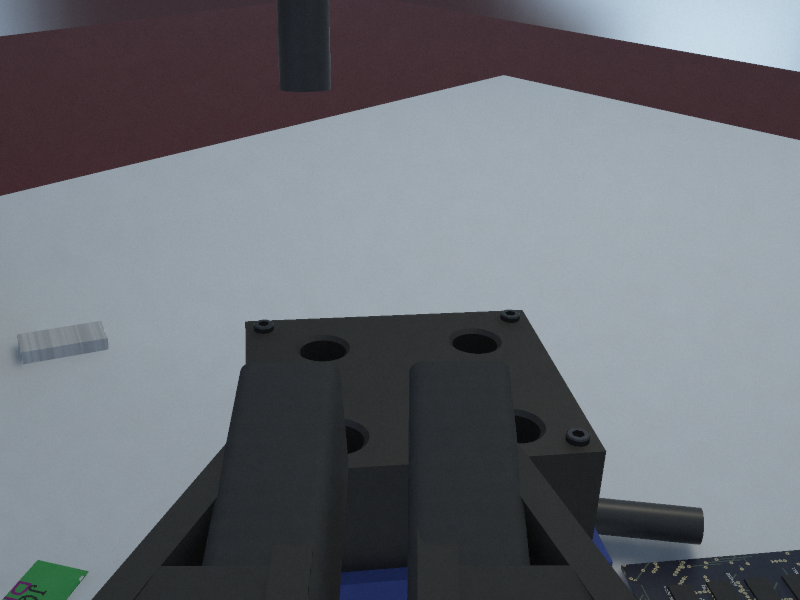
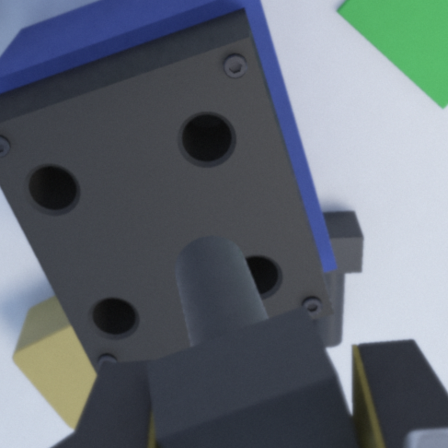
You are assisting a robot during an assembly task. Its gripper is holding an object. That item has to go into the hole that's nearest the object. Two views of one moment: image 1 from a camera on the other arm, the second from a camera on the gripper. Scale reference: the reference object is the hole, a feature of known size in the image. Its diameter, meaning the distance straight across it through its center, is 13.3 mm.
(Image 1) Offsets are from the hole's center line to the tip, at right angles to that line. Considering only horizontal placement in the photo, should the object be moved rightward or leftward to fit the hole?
It should be moved rightward.
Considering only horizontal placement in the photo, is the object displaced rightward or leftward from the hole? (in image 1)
It's displaced leftward.
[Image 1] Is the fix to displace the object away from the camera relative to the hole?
No
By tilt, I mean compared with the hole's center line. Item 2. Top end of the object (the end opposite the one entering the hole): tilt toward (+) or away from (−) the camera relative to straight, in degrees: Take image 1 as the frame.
-8.4°
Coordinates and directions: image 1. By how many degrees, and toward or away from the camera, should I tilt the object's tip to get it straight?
8.4 degrees, away from the camera.
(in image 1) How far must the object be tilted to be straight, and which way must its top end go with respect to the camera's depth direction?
8.4 degrees, top end toward the camera
